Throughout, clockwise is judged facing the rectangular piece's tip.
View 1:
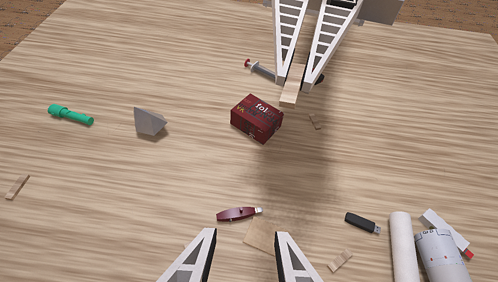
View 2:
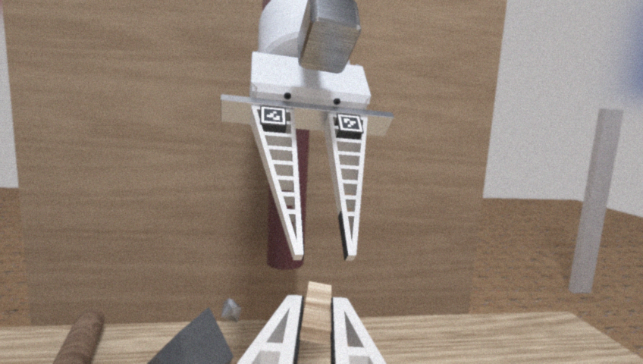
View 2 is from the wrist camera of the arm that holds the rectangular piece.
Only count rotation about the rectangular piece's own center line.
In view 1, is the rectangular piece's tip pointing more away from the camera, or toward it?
Toward
